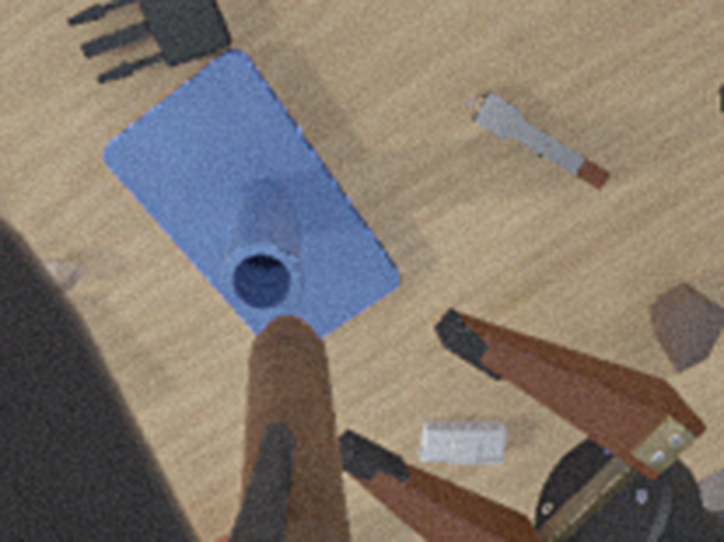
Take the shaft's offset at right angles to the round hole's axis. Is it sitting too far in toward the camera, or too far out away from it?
Too far in toward the camera
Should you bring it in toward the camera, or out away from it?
Out away from it
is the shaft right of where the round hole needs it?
yes
